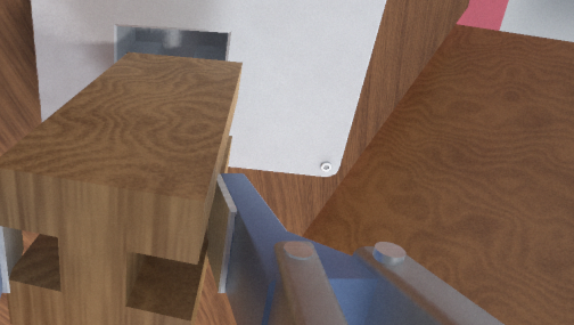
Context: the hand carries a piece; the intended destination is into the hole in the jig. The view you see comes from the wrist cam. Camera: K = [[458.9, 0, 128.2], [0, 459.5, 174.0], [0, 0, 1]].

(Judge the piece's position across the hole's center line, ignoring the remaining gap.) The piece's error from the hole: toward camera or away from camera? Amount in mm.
Away from camera, 1.9 mm.
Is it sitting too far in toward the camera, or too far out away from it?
Too far out away from it
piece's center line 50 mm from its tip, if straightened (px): [160, 179]
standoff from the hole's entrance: 18.6 mm
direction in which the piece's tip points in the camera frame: [0.28, -0.45, 0.85]
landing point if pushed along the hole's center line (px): [184, 94]
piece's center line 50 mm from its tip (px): [147, 171]
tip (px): [179, 111]
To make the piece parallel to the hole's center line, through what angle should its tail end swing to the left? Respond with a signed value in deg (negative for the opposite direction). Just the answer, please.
-5
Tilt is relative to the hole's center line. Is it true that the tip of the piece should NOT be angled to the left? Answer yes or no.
no
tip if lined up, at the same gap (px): [161, 100]
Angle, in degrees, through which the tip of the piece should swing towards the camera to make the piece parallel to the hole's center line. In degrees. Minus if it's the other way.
1
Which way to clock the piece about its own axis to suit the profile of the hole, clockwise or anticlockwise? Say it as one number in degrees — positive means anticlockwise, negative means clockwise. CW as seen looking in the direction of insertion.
0
